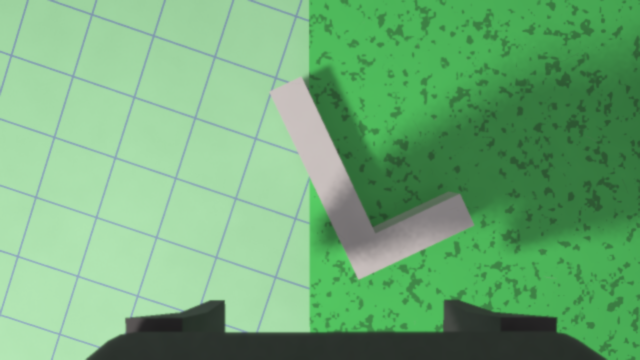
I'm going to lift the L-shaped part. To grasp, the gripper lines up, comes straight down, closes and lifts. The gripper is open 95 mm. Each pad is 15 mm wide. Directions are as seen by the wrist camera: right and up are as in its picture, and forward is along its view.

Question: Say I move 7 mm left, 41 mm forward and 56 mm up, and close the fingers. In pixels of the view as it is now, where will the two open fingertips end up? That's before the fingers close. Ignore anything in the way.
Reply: [233, 185] and [404, 186]

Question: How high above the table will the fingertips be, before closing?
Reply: 4 mm

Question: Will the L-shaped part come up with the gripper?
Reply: Yes.

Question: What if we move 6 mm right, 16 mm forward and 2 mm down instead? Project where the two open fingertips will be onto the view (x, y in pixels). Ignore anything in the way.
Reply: [247, 308] and [444, 308]

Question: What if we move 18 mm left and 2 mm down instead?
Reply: [185, 321] and [403, 320]
